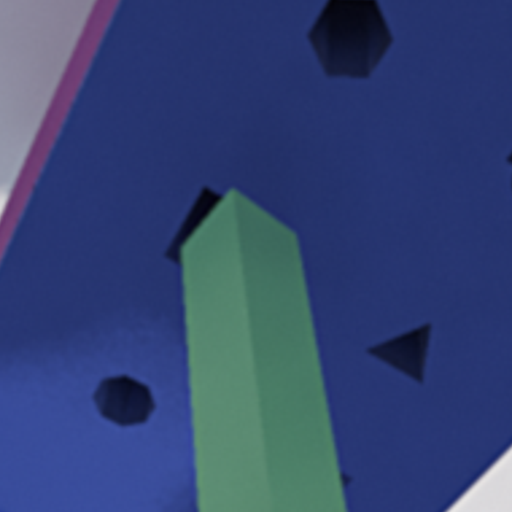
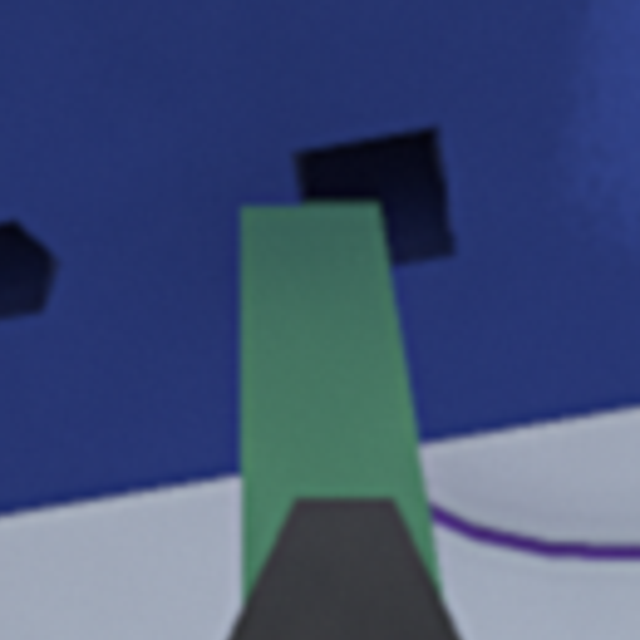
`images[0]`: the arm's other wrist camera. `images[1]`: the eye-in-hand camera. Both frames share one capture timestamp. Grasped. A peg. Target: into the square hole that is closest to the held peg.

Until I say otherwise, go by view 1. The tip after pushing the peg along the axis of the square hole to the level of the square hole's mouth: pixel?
(242, 210)
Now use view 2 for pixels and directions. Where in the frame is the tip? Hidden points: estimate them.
(310, 267)
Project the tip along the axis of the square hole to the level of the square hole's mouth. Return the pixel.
(305, 218)
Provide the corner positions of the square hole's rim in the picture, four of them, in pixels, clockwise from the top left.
(290, 152), (439, 125), (457, 256), (315, 281)
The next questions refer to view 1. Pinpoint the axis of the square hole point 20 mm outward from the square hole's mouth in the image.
(207, 330)
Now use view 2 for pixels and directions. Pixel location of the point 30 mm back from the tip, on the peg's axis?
(326, 454)
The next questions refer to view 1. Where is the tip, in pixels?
(238, 238)
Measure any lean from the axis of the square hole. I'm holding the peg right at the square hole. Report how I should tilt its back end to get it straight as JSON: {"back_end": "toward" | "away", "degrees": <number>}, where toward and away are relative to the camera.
{"back_end": "toward", "degrees": 4}
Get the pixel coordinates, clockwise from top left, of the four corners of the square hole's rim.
(204, 185), (281, 232), (238, 298), (163, 255)
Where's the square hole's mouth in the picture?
(221, 244)
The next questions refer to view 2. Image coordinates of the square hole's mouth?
(375, 205)
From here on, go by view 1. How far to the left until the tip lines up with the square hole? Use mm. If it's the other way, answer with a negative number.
2
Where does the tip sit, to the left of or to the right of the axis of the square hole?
Right
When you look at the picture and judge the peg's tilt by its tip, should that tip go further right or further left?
The tip should go further right.
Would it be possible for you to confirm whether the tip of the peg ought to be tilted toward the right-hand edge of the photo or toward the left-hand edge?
It ought to be tilted toward the right-hand edge.
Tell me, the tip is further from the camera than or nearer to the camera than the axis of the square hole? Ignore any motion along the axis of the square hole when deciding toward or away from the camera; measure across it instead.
Nearer
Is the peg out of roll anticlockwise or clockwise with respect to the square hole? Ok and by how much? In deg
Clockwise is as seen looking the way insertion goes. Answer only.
Clockwise, 9°
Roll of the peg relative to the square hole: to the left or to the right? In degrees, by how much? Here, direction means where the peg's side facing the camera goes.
Right, 9°
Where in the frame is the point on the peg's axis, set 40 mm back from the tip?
(267, 475)
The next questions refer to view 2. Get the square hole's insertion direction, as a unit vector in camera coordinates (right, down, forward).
[-0.07, -0.69, 0.72]
